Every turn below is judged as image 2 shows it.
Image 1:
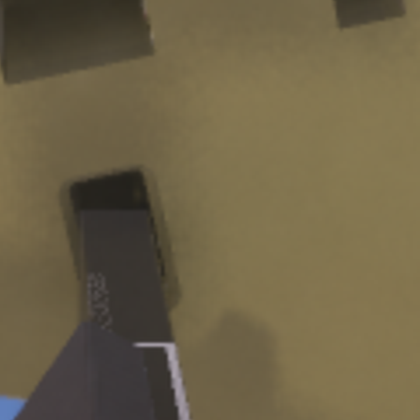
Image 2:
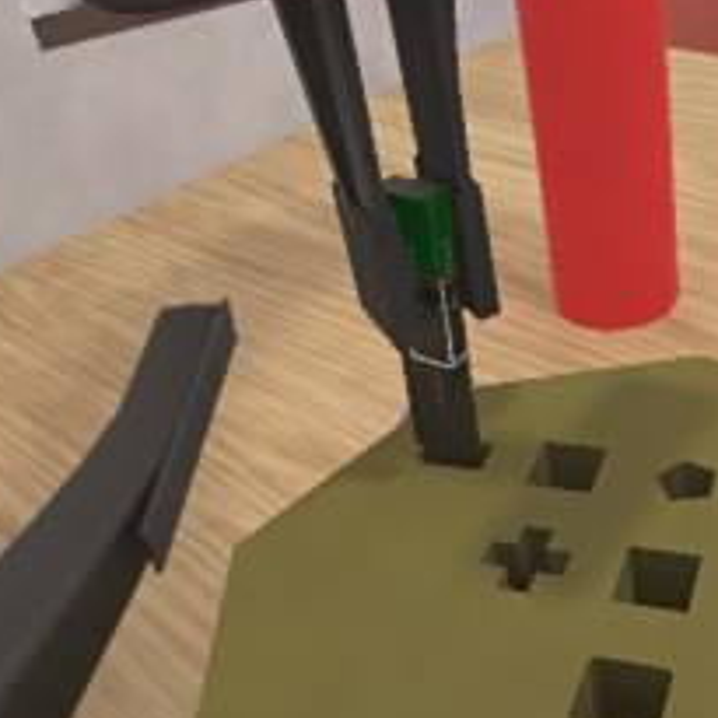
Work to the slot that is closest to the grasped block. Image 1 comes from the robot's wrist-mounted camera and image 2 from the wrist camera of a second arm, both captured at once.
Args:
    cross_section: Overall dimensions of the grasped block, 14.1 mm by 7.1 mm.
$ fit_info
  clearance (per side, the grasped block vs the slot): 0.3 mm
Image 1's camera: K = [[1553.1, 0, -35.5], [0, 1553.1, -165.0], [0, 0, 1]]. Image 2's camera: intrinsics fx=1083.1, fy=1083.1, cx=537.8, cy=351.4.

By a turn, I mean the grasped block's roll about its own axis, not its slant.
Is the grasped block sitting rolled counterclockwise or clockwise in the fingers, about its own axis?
Counterclockwise
